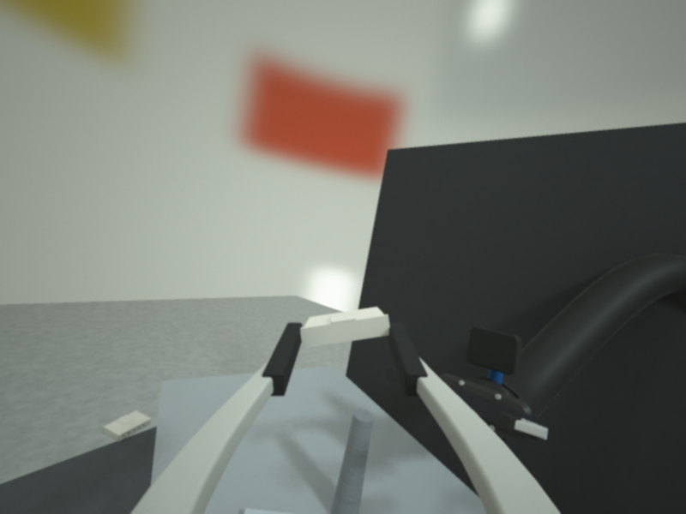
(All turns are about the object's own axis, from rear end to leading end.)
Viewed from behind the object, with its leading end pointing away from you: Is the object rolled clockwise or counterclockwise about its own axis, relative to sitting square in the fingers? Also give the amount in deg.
9° counterclockwise

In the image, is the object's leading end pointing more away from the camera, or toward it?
away

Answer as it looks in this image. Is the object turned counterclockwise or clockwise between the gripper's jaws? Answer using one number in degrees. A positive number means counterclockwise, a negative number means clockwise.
9

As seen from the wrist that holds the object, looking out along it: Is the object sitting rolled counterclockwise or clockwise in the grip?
counterclockwise
